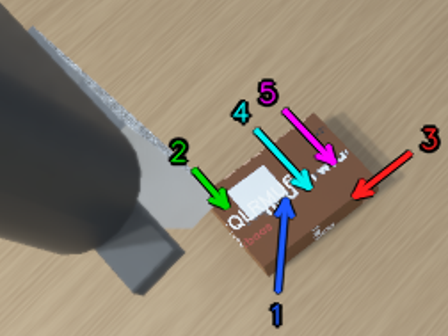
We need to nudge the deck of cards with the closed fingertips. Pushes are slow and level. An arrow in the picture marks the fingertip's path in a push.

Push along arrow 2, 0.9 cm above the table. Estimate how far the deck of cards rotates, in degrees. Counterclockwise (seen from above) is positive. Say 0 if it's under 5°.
15
